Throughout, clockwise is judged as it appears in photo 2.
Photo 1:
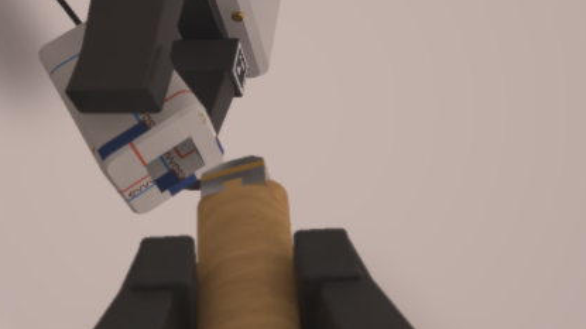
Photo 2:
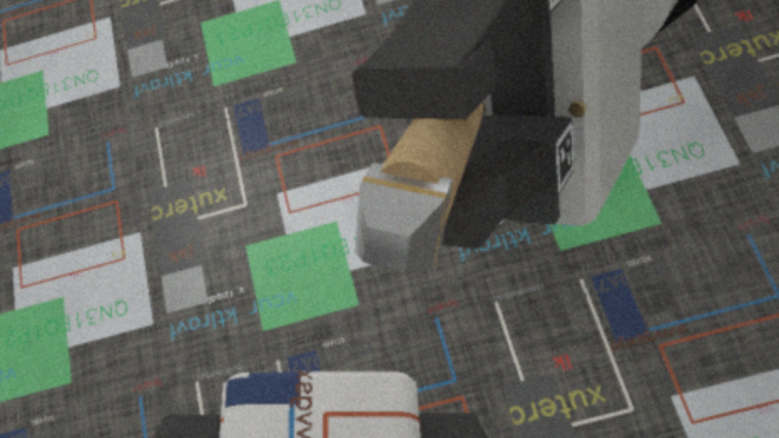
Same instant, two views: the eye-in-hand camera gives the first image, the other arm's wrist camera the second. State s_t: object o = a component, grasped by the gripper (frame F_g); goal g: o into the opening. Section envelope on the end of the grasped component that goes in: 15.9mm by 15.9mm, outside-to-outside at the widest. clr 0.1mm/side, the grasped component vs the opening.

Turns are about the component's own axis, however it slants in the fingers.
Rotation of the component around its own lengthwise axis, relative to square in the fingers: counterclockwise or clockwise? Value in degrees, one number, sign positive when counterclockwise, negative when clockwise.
-14.7

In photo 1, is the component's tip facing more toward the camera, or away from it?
Away
